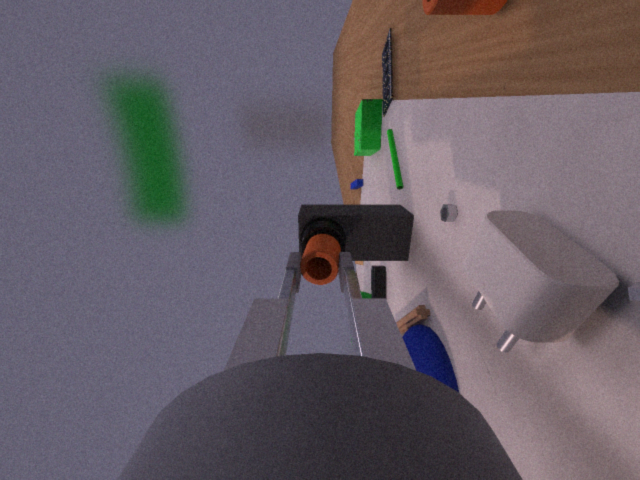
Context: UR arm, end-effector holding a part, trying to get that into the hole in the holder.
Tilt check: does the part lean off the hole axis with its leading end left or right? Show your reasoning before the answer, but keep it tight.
Leading end at (323, 249)
20 mm back along its center line: (320, 262)
If it were straight, that would be at (323, 260)
The difference has a component of 3.4 px left
At about 1.45 px/mm, that's 3.4 / 1.45 = 2.3 mm
Its tail end leans asin(2.3 / 20) = 7° that way, so its leading end points right
Answer: right
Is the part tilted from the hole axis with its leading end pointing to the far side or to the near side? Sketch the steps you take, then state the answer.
If it were straight, the part would be seen about 23° from end-on
It's seen about 26° from end-on
Its tail end leans 26 - 23 = 3° to the far side, so its leading end points to the near side
Answer: near side
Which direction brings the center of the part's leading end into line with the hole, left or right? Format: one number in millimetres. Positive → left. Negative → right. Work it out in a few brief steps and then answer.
Leading end at (323, 249), hole at (323, 247)
Gap along the axis ≈ 3.3 mm
Pushed straight in, it lands at (323, 248)
Its miss has a component of 0.1 px left
Scale that way ≈ 1.29 px/mm
Offset = 0.1 / 1.29 = 0.1 mm
Answer: -0.1
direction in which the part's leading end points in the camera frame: [0.11, -0.39, 0.91]
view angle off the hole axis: 22°
